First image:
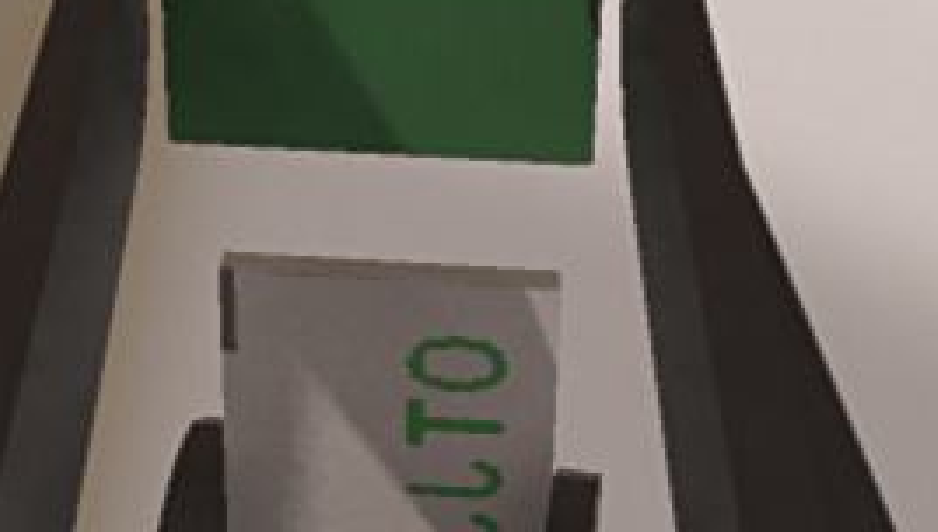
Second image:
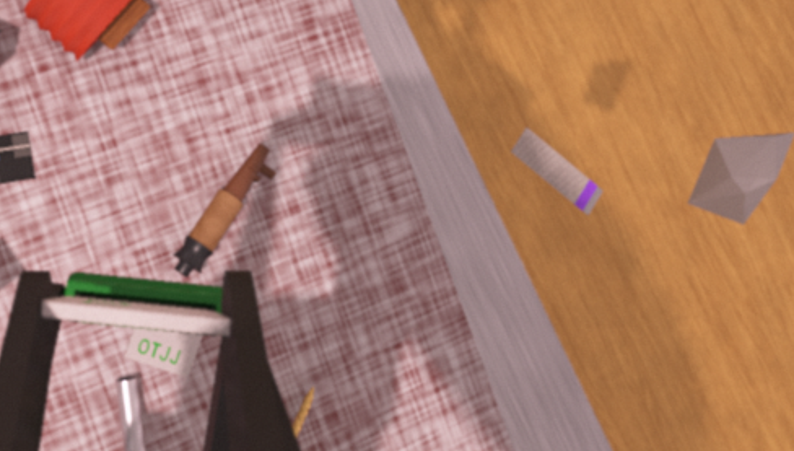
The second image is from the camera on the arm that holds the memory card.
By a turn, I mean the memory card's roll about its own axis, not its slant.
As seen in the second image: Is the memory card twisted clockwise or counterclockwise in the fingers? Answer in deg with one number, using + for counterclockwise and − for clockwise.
-6
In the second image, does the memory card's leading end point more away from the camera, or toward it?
Away
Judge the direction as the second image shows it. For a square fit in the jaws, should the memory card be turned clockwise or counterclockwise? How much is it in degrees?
Counterclockwise, 6°
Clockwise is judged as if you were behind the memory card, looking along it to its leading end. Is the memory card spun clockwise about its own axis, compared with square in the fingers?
Yes
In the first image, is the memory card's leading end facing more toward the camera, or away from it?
Toward
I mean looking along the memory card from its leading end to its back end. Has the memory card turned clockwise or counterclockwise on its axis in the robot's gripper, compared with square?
Counterclockwise
